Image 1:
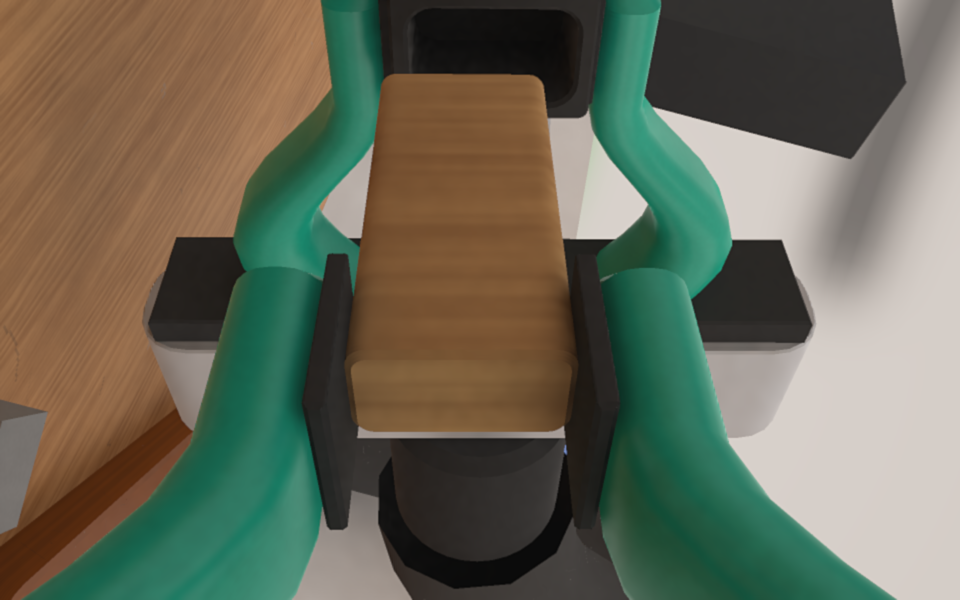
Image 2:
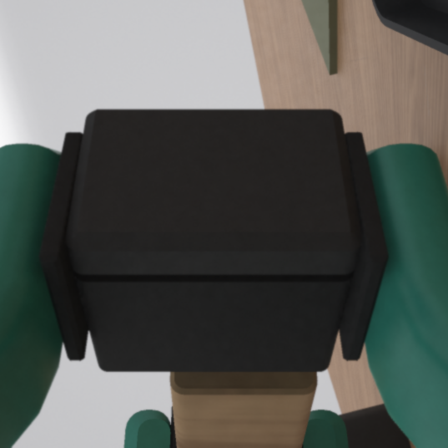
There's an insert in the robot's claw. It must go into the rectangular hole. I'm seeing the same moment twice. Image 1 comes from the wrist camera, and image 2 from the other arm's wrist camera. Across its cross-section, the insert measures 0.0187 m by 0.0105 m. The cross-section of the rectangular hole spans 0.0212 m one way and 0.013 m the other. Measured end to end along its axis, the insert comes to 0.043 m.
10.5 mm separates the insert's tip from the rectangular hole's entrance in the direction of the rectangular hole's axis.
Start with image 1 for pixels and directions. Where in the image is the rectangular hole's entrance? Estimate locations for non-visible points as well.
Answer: (492, 59)
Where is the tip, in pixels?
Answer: (462, 111)
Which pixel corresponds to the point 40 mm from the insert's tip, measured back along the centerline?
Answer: (461, 369)
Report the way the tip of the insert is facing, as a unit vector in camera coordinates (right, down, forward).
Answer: [-0.01, -0.70, 0.72]
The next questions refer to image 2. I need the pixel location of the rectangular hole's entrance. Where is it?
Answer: (213, 304)
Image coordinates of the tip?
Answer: (243, 354)
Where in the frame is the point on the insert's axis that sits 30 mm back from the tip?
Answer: (237, 443)
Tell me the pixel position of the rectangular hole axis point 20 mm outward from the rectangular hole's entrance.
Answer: (213, 380)
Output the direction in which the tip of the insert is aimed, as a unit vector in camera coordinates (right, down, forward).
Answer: [0.00, -0.65, -0.76]
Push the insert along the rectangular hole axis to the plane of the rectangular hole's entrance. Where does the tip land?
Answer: (245, 311)
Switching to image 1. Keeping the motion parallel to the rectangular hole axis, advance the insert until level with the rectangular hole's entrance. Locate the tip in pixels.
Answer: (462, 66)
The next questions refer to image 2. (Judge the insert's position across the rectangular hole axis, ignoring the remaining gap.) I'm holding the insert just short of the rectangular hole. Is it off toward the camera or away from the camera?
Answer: It's off toward the camera.
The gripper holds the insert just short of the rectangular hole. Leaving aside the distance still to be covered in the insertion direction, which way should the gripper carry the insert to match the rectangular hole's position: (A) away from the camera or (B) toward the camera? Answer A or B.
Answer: A
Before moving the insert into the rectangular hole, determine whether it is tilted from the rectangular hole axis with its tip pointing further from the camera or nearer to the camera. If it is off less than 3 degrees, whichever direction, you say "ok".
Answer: ok
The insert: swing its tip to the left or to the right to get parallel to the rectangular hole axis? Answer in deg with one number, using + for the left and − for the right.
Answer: 0
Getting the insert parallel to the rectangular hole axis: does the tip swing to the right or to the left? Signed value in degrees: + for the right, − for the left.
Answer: 0
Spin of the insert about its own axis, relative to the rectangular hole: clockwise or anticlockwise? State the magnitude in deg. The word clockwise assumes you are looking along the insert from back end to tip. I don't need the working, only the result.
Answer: 0 degrees
